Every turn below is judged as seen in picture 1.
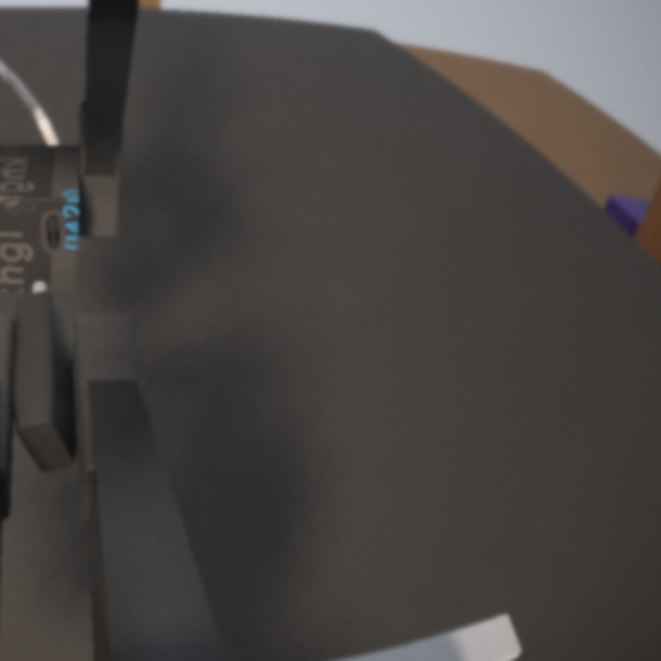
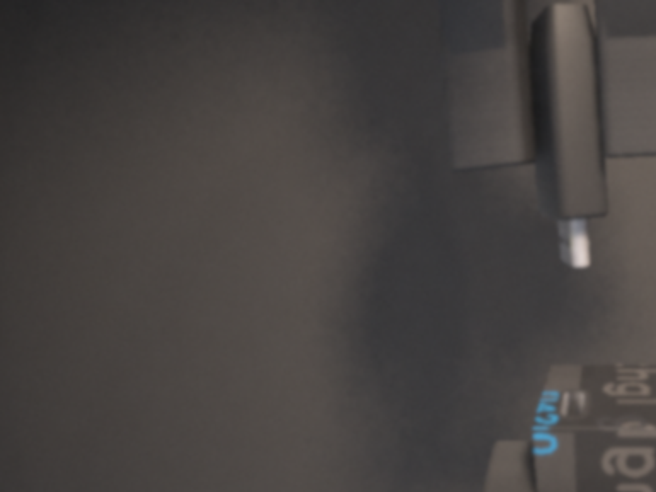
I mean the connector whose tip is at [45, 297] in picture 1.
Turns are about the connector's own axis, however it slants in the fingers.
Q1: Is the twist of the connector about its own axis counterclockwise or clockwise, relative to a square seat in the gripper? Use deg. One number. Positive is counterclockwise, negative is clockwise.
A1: 20
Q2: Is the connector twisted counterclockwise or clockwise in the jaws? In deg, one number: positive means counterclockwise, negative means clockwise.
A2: 20
